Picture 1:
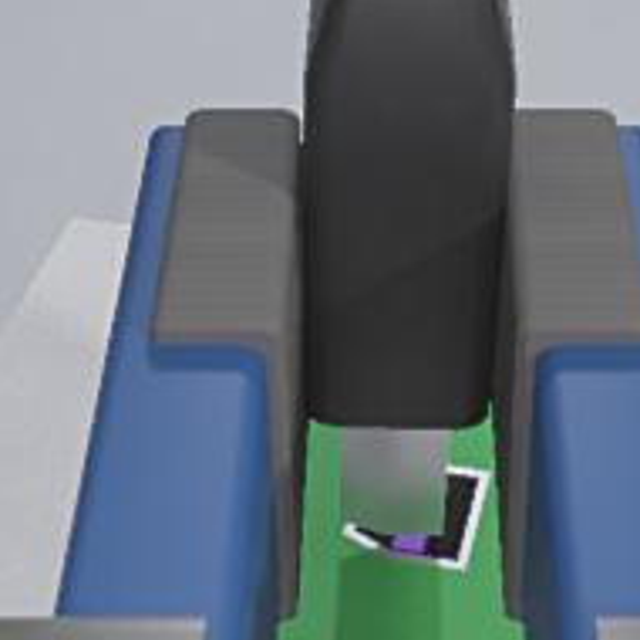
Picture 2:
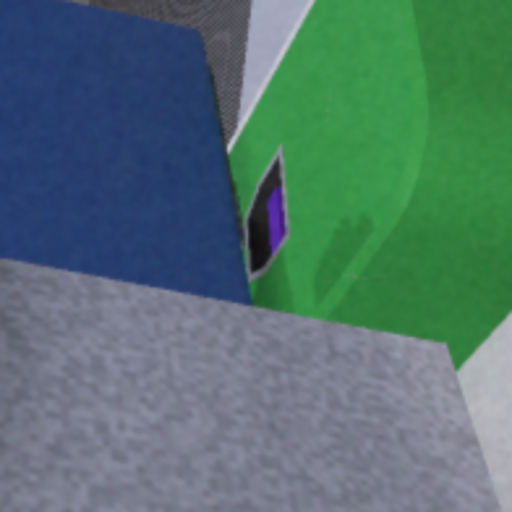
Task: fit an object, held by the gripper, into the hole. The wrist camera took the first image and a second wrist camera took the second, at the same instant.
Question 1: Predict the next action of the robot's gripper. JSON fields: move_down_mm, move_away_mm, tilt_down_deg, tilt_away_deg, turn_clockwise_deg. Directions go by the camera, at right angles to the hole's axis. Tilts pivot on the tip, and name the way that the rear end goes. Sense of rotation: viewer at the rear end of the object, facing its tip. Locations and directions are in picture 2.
{"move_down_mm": -2.5, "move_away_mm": 0.2, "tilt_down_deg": 2, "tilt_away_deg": 1, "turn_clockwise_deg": 13}
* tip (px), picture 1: (390,496)
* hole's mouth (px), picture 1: (416,510)
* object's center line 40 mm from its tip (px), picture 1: (411,5)
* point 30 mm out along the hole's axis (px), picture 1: (418,176)
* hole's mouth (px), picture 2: (265,220)
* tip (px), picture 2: (226,242)
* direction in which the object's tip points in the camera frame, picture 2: [0.96, 0.24, 0.15]
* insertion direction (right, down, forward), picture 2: [0.97, 0.20, 0.15]
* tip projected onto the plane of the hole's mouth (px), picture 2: (261,248)
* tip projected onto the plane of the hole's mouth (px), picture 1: (391,527)
